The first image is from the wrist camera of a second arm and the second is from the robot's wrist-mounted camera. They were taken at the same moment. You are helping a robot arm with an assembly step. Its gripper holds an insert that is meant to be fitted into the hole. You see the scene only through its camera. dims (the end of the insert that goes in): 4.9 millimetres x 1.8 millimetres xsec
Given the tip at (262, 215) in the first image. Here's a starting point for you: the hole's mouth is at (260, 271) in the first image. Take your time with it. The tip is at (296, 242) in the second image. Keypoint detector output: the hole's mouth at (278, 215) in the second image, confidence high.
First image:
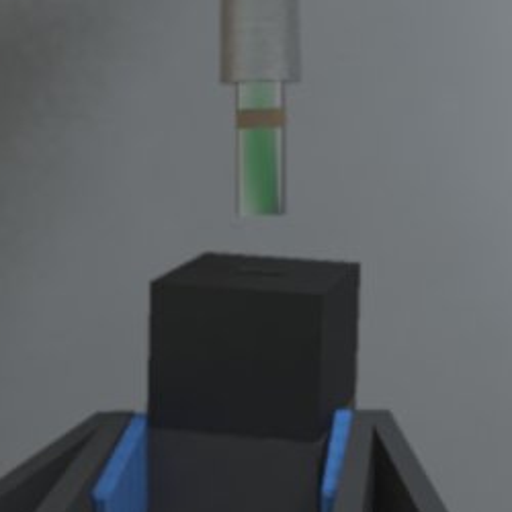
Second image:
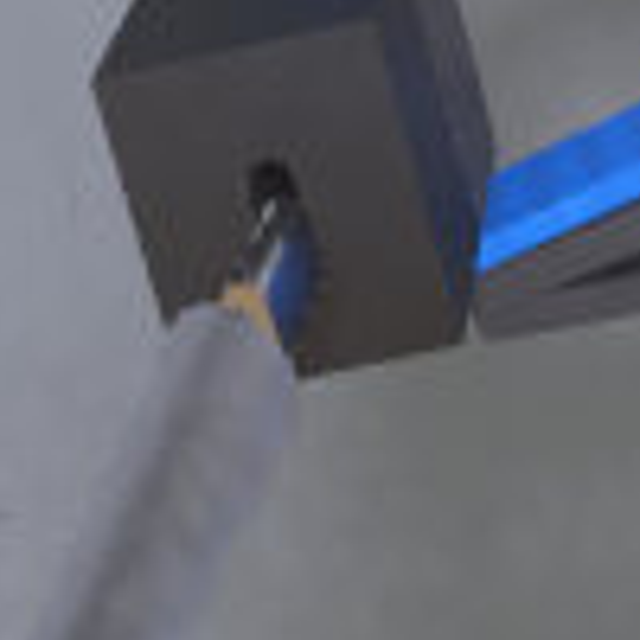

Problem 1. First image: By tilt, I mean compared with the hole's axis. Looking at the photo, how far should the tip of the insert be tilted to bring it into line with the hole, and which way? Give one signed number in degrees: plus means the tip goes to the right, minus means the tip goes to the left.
-2°
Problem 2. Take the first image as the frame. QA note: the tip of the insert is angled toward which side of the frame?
Right
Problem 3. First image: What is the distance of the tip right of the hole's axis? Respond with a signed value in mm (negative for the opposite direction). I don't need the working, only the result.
0
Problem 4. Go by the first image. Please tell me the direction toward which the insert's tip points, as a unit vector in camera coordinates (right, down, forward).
[0.03, 1.00, -0.09]
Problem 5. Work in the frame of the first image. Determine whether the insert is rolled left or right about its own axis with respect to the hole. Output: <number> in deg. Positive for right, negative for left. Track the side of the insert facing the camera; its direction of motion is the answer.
1
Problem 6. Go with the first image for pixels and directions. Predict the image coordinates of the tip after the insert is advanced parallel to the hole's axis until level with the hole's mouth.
(260, 276)
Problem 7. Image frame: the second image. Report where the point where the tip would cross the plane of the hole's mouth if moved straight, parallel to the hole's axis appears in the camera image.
(311, 194)
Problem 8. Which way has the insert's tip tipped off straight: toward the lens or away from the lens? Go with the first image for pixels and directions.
Toward the lens, by 9°.
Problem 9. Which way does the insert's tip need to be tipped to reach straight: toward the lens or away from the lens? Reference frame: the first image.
Away from the lens, by 9°.
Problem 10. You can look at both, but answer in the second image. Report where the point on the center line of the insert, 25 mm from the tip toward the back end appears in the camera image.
(157, 548)
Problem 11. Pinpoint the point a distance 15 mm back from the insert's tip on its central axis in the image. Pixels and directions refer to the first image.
(260, 59)
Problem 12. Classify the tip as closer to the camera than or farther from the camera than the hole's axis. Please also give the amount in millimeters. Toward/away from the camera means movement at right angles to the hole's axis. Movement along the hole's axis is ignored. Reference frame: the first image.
Closer, 2 mm
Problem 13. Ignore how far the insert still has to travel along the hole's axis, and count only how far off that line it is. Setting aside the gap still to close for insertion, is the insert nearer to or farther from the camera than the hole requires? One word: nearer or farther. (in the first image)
nearer
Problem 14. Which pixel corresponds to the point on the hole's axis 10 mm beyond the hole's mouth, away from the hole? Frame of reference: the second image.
(251, 298)
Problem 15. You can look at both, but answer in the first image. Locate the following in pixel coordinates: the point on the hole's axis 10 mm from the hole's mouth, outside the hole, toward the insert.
(263, 170)
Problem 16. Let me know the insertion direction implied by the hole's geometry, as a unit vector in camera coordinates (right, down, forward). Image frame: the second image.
[0.02, -0.27, 0.96]
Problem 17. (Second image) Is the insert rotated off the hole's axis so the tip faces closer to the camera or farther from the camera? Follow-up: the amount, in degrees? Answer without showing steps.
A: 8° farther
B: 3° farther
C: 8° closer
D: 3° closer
C
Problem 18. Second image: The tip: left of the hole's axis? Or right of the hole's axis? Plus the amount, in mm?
Right, 1 mm
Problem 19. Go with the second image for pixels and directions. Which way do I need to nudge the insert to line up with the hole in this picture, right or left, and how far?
Left, 1 mm
